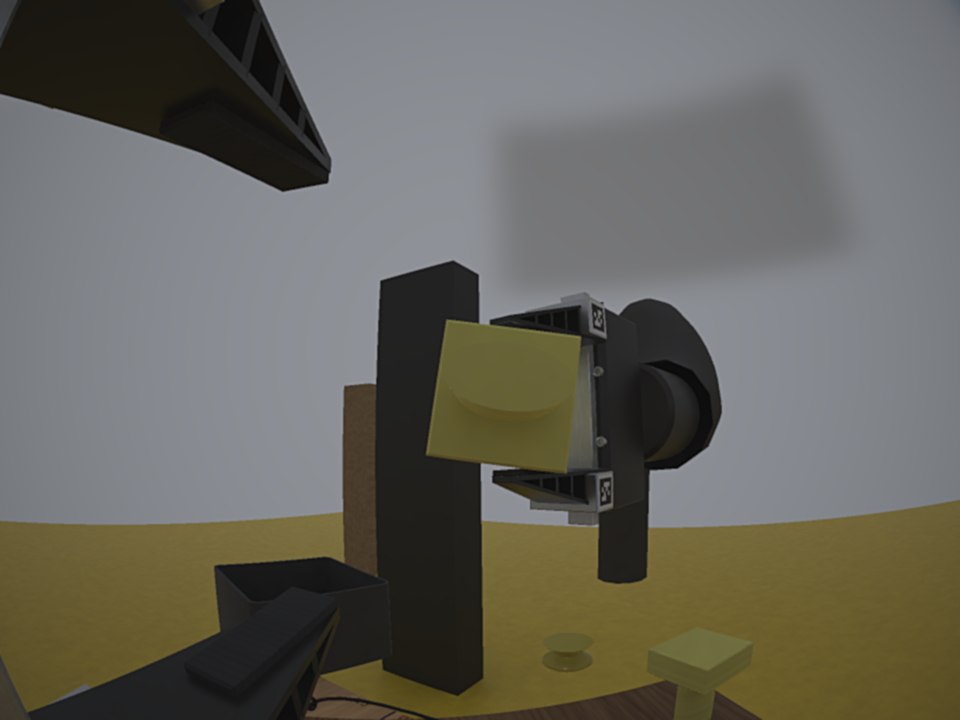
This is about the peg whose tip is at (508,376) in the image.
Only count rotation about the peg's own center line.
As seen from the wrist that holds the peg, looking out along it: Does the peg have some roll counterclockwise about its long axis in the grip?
Yes

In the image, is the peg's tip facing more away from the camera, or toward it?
Toward
